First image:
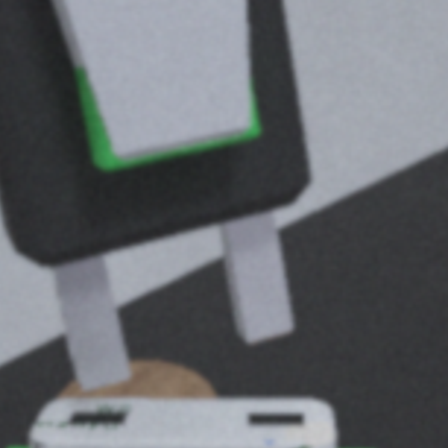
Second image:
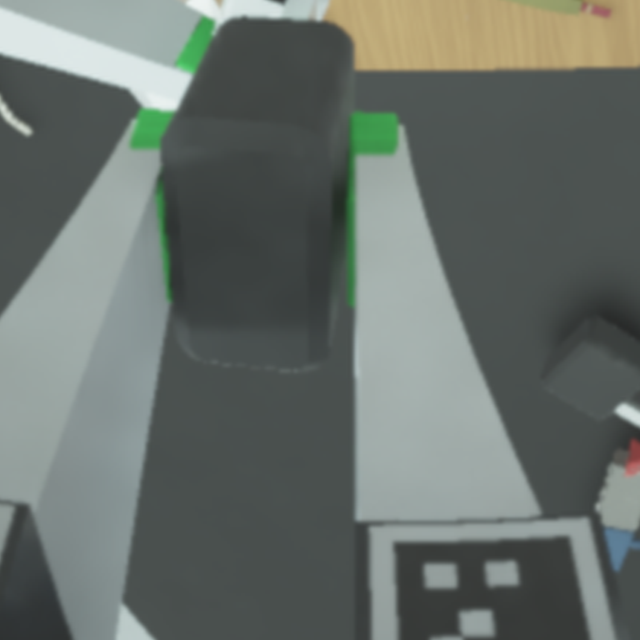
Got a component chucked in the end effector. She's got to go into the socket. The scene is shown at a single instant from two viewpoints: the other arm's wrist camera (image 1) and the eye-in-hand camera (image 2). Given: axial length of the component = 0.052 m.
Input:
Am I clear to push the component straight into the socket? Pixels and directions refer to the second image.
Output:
Not yet. Swing the component's back end 4° right and 10° farther from the camera, pivoting on its tip. Twist it 20° clockwise, as seen from its back end. Shift the component 7.6 mm left and 0.7 mm closer to the camera. Then slide it straight in.
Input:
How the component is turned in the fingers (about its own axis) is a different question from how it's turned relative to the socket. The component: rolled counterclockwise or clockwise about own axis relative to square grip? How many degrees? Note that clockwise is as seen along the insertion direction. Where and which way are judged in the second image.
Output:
clockwise, 1°
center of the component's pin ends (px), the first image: (186, 357)
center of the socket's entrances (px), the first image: (186, 418)
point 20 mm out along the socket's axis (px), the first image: (182, 260)
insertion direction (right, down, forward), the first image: [0.00, 0.97, 0.24]
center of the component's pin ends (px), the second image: (303, 72)
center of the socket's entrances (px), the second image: (262, 39)
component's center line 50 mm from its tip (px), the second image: (247, 256)
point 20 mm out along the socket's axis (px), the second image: (244, 116)
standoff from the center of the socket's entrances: 5.5 mm
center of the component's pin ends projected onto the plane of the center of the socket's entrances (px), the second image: (307, 52)
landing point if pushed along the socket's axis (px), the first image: (187, 397)
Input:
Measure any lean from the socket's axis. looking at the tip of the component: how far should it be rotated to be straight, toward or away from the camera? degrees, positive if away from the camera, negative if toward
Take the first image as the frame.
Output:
-4°
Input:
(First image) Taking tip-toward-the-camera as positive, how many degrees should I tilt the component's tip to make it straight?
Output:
4 degrees
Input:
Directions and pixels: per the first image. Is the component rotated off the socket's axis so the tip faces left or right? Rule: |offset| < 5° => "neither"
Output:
right
